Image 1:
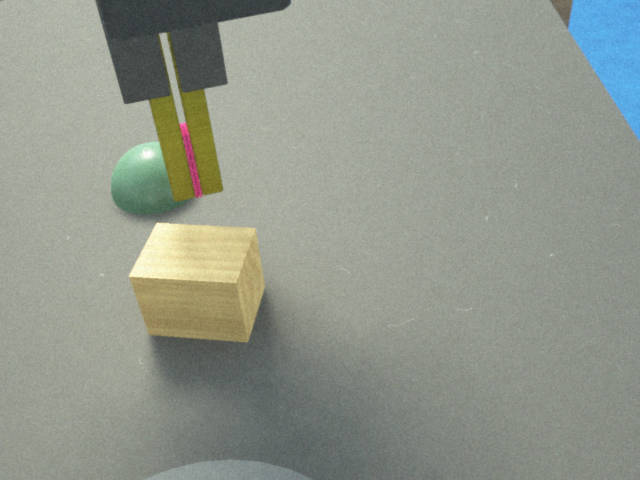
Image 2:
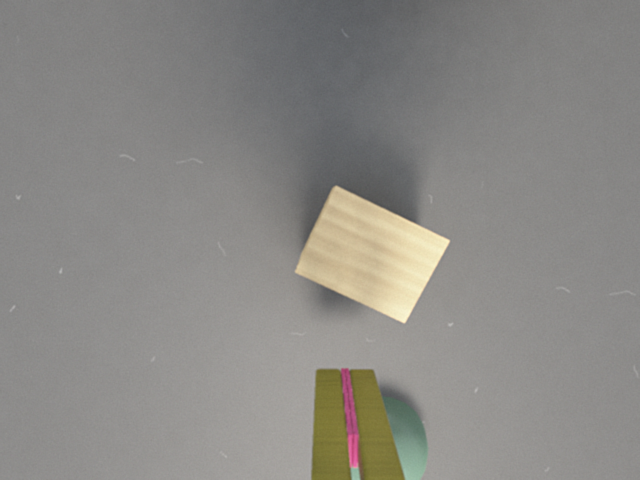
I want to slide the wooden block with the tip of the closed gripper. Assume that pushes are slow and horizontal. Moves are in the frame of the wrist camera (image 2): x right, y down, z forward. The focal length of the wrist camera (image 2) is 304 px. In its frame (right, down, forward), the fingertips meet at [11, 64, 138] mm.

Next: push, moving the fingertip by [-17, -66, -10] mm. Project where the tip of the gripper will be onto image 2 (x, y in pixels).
[306, 234]

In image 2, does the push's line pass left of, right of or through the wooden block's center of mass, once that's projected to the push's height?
Left of it

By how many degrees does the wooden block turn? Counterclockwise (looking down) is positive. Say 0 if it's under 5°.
-38

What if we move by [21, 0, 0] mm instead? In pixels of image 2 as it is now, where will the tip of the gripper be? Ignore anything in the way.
[391, 380]

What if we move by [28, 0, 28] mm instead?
[391, 356]
